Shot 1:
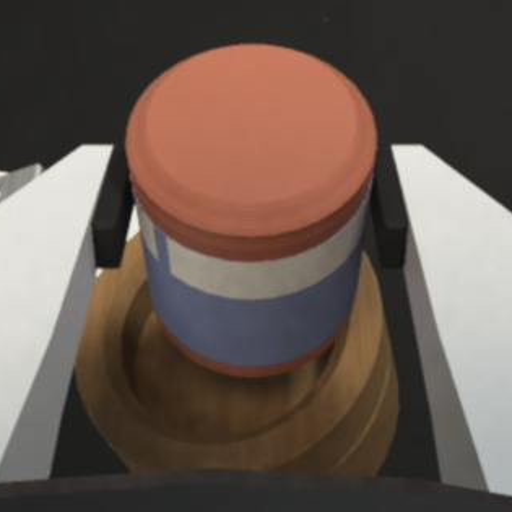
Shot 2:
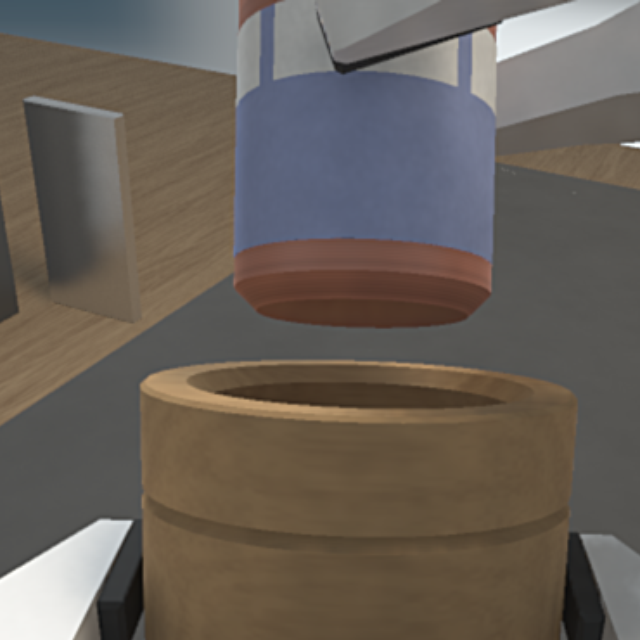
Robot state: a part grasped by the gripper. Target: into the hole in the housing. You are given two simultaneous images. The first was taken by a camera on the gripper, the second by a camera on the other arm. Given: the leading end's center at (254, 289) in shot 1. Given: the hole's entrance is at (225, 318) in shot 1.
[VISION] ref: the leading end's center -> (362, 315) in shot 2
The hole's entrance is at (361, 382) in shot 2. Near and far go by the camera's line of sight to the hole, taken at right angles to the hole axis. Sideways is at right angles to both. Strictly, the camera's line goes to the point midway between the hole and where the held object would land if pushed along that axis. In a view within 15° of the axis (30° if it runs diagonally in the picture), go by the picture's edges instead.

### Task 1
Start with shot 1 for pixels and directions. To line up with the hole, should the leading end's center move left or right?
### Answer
Left

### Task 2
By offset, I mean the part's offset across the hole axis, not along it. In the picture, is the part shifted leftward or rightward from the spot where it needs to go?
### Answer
It's shifted rightward.

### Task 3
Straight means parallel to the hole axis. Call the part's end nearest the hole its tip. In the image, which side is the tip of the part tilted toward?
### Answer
Left

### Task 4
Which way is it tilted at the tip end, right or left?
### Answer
left
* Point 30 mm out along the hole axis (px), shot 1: (156, 168)
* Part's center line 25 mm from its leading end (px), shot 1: (252, 151)
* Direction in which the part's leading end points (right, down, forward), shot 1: [-0.02, 0.70, 0.72]
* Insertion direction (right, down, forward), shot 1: [0.17, 0.67, 0.72]
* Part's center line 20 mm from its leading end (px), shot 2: (367, 95)
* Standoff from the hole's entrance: 6 mm
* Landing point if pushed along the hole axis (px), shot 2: (361, 376)
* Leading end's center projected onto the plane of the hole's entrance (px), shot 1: (263, 313)
